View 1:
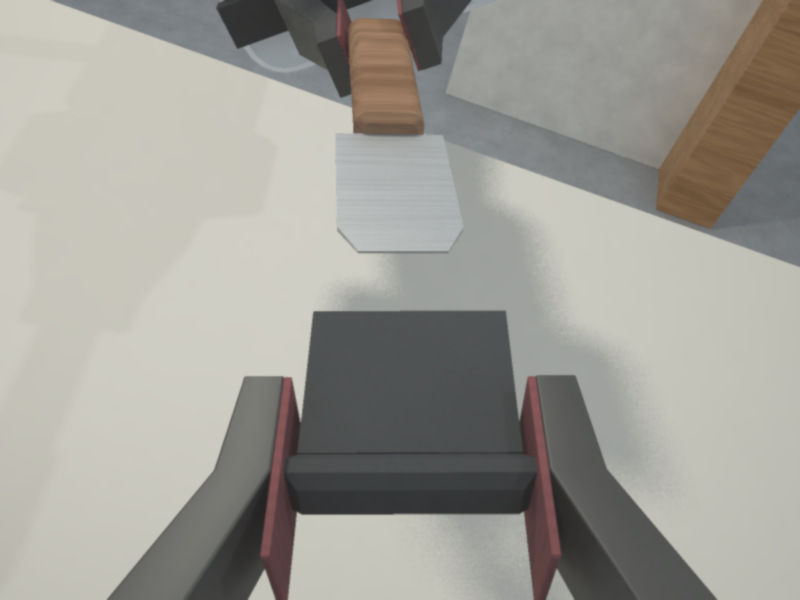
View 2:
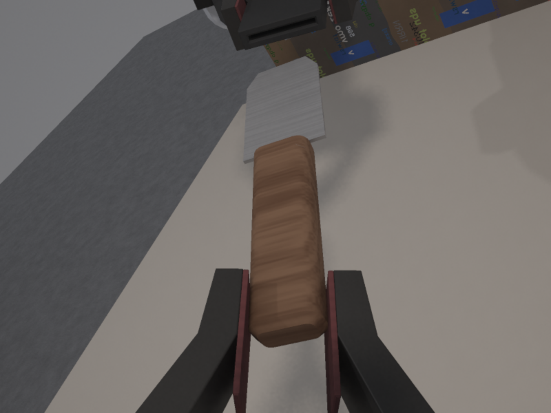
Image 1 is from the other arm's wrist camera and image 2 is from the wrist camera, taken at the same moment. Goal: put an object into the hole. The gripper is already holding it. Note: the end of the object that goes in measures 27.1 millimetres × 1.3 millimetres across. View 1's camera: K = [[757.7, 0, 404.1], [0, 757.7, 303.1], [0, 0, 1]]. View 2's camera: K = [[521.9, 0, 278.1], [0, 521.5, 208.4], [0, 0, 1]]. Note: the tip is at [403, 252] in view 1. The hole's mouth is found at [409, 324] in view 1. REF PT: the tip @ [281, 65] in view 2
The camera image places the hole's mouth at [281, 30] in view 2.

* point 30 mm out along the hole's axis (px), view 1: [408, 215]
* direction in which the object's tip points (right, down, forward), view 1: [0.08, 0.67, -0.74]
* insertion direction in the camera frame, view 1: [0.00, 0.74, -0.67]
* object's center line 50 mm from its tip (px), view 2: [284, 156]
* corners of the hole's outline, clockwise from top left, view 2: [247, 36], [314, 18], [316, 23], [249, 41]
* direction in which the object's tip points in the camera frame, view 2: [-0.01, -0.74, 0.68]
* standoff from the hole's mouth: 22.8 mm
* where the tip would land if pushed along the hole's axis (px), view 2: [286, 37]
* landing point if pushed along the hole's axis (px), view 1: [403, 337]

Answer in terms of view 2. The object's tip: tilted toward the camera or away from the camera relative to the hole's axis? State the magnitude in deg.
toward, 3°

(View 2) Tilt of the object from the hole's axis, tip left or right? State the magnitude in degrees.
left, 6°

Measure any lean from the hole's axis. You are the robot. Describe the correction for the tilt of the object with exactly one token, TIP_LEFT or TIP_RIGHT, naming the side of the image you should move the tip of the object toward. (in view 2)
TIP_RIGHT

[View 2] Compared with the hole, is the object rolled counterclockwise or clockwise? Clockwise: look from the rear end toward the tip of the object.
counterclockwise

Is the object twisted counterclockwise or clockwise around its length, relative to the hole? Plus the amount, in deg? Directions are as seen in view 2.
counterclockwise, 4°

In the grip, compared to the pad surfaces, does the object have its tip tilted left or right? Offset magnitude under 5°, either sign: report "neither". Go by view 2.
neither

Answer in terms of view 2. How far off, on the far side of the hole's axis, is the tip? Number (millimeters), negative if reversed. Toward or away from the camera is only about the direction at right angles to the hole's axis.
+2.6

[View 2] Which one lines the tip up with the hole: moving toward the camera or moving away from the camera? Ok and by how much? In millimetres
toward, 2.6 mm

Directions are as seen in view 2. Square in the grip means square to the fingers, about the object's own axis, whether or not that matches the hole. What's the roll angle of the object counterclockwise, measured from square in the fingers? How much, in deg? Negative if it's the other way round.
+22

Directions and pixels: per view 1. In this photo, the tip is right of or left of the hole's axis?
left

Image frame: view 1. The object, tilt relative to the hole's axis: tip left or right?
right

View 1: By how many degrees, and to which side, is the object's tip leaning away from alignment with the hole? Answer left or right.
4 degrees, right
